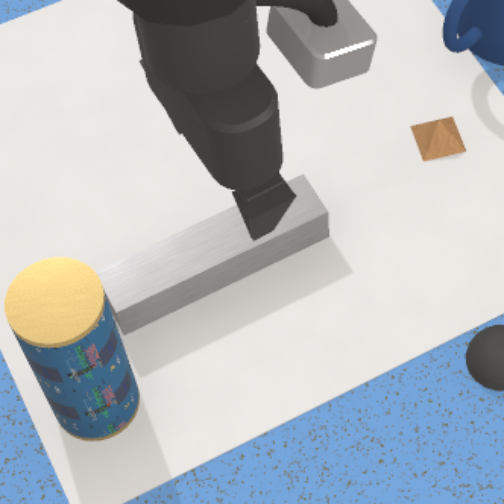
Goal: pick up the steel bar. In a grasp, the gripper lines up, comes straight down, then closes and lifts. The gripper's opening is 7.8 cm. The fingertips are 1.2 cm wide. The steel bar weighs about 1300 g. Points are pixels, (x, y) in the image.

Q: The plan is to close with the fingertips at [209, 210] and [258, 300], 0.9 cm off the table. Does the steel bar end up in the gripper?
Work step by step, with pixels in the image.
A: Way in: clear.
The fingers overlap it by 2.2 cm from their tips.
Width at the pads: 3.4 cm
Once gripped, the pads press on it head-on.
Weight: about 1300 g
Center of mass: [215, 253], 1.2 cm horizontally from the middle of where it's gripped
The pads can hold that.
Answer: Yes.
